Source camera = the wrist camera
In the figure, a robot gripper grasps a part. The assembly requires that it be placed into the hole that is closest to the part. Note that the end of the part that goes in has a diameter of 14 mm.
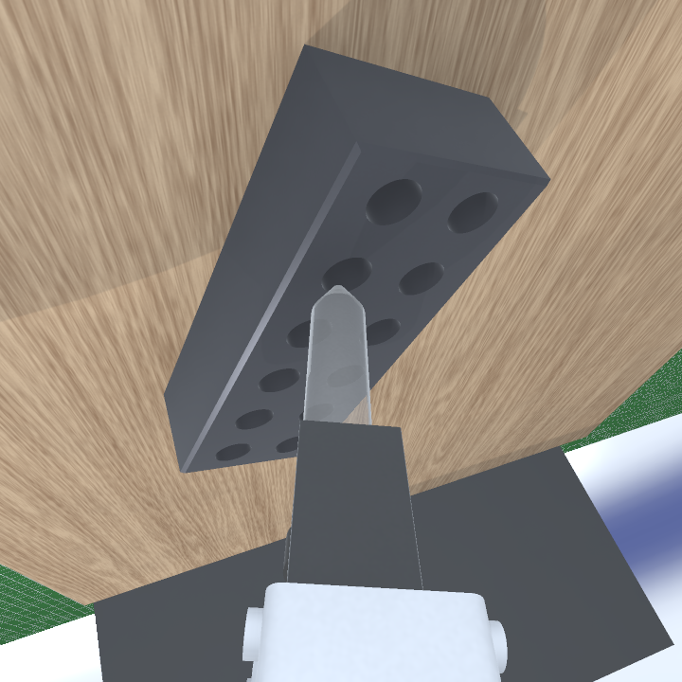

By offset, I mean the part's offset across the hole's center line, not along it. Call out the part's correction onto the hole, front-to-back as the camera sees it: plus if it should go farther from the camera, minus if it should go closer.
+2 mm
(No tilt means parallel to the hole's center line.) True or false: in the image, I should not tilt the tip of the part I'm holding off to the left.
False
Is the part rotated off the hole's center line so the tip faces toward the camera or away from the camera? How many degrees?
Away, 27 degrees
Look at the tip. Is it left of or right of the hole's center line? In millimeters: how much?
Left, 4 mm
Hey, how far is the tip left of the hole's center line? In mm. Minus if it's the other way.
4
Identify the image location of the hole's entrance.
x=347, y=276
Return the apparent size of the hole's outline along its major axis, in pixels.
54 px
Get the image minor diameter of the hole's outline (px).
31 px
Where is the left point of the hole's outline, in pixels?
x=322, y=286
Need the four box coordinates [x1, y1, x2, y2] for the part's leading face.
[332, 284, 344, 295]
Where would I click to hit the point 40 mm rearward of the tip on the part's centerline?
x=337, y=386
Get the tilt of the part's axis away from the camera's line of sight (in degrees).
32 degrees
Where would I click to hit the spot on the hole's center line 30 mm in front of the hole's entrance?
x=386, y=364
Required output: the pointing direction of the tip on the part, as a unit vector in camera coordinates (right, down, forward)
[0.00, -0.60, 0.80]
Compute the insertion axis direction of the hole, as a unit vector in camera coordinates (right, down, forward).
[-0.33, -0.81, 0.49]
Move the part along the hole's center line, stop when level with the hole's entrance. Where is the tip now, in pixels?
x=333, y=278
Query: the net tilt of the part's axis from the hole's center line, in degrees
29 degrees
